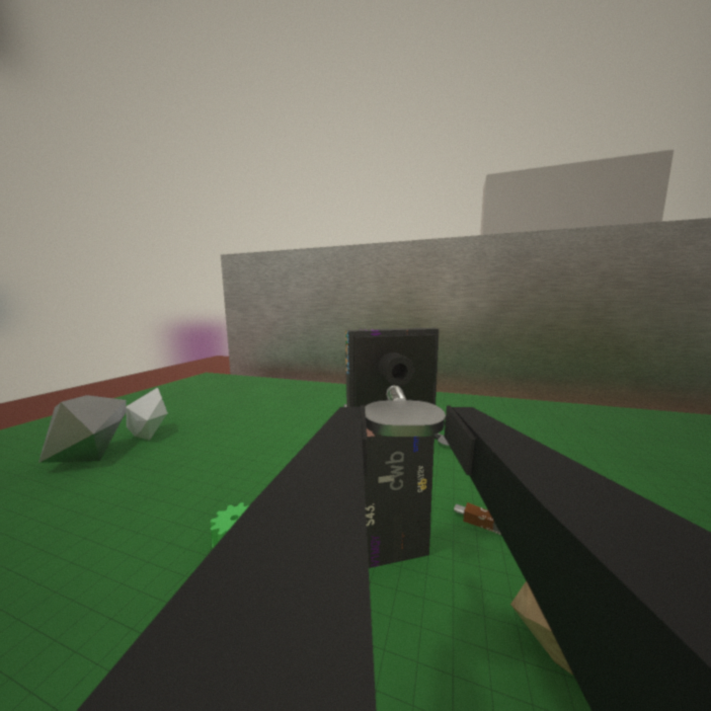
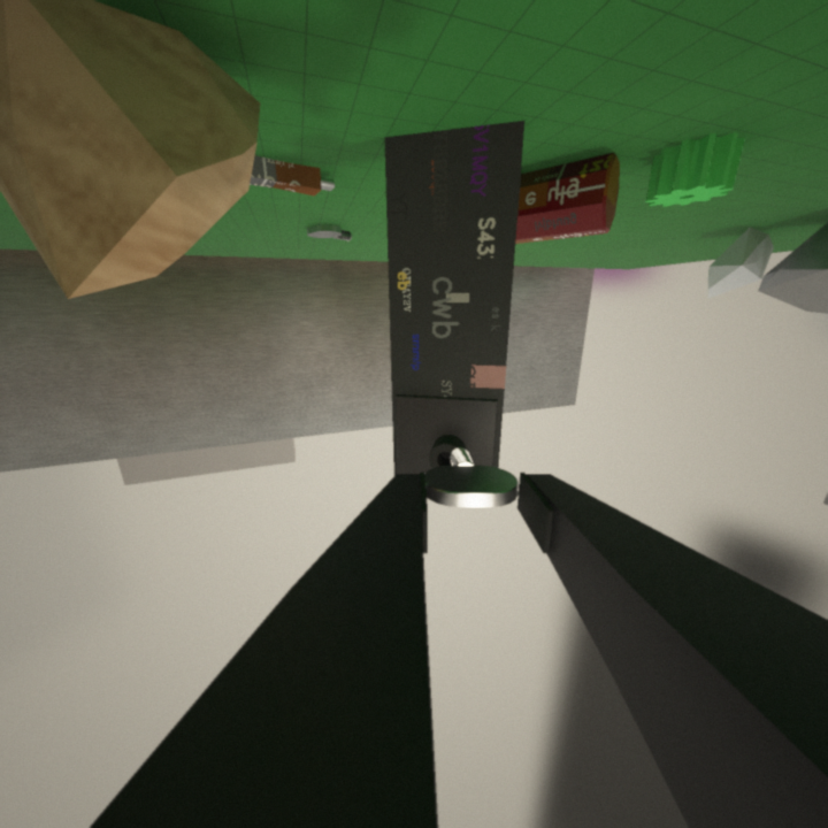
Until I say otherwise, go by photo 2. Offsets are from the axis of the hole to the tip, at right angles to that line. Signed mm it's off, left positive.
-5.1 mm
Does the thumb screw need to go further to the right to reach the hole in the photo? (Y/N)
N
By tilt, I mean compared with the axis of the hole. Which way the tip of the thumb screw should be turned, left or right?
It should be turned to the right.
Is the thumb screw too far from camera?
No
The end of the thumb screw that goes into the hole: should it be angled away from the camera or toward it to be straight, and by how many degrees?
Toward the camera, 7°
